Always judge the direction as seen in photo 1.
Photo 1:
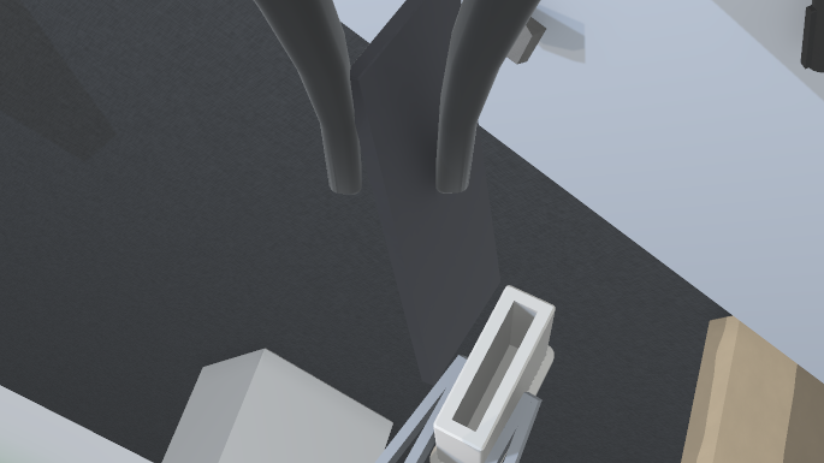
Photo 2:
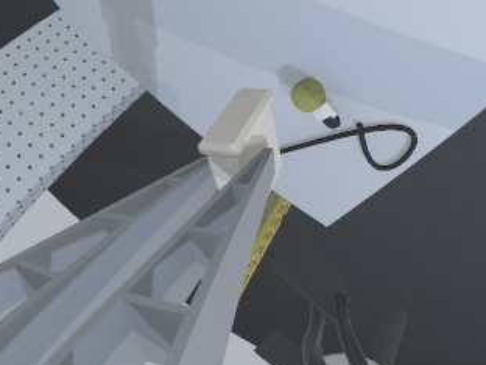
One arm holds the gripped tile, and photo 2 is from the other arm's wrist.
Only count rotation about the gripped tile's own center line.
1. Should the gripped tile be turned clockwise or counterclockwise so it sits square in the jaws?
Counterclockwise
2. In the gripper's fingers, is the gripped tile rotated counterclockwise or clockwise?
Clockwise
